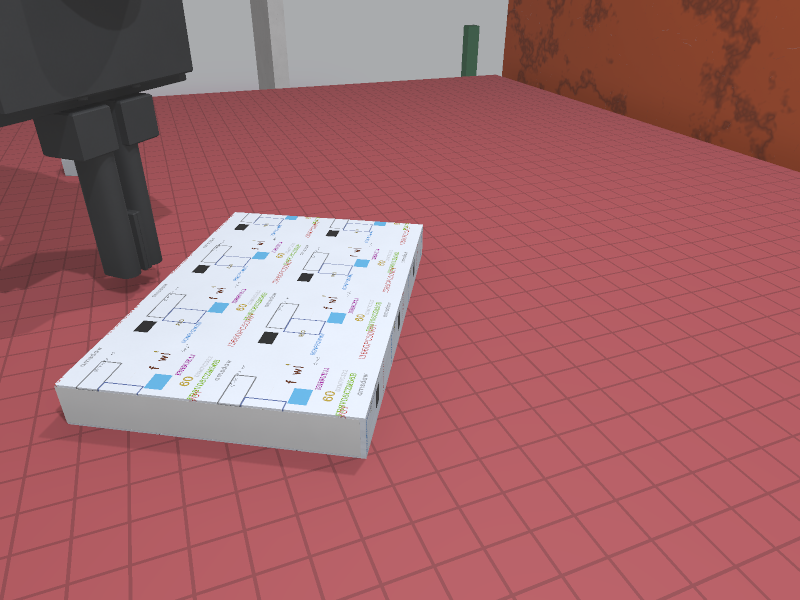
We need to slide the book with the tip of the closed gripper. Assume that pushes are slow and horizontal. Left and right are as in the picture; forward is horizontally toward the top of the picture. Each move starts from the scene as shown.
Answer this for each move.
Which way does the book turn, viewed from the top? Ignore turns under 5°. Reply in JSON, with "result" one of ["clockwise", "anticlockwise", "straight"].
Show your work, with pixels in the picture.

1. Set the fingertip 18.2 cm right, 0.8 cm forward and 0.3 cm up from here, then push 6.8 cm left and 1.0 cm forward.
Center of mass: (283, 302)
Path: (452, 257) to (336, 249)
Looking along the push, its line passes 5.7 cm right of the center of mass.
Pushing on the right turns it counterclockwise.
Answer: {"result": "anticlockwise"}

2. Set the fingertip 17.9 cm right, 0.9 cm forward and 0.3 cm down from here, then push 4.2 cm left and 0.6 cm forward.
Center of mass: (283, 302)
Path: (446, 265) to (376, 260)
Looking along the push, its line passes 5.7 cm right of the center of mass.
Pushing on the right turns it counterclockwise.
Answer: {"result": "anticlockwise"}

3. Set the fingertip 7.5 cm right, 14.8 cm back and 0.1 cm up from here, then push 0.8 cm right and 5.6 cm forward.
Center of mass: (283, 302)
Path: (184, 453) to (243, 360)
Looking along the push, its line passes 0.1 cm right of the center of mass.
That leaves almost no lever to turn it.
Answer: {"result": "straight"}

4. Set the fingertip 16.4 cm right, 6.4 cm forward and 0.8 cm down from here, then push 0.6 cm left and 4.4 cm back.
Center of mass: (283, 302)
Path: (418, 235) to (409, 264)
Looking along the push, its line passes 5.8 cm left of the center of mass.
Pushing on the left turns it clockwise.
Answer: {"result": "clockwise"}

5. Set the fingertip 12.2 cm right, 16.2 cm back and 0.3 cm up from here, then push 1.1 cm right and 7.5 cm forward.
Center of mass: (283, 302)
Path: (309, 480) to (357, 350)
Looking along the push, its line passes 4.9 cm right of the center of mass.
Pushing on the right turns it counterclockwise.
Answer: {"result": "anticlockwise"}

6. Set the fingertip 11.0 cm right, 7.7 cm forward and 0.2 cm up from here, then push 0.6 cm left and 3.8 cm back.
Center of mass: (283, 302)
Path: (338, 213) to (323, 236)
Looking along the push, its line passes 0.2 cm left of the center of mass.
That leaves almost no lever to turn it.
Answer: {"result": "straight"}
